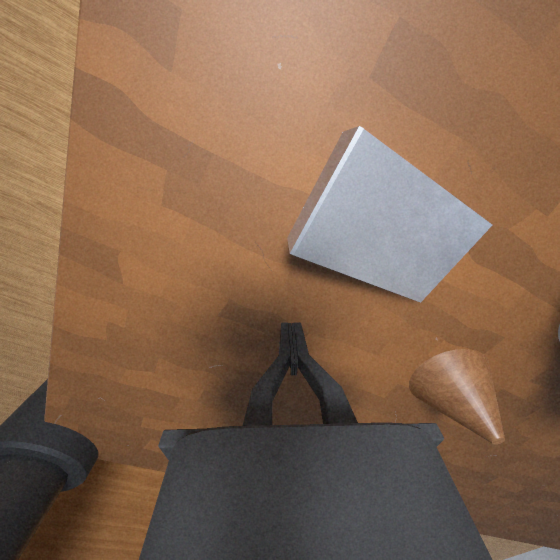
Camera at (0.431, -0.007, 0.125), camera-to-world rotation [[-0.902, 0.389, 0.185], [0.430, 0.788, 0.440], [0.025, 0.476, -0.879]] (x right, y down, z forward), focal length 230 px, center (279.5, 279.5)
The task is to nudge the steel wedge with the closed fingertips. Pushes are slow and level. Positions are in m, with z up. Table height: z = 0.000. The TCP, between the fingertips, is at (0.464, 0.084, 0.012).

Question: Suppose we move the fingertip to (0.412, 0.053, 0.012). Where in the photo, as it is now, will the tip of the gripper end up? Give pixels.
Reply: (355, 253)

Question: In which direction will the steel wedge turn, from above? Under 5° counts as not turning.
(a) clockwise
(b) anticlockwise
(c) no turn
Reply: c
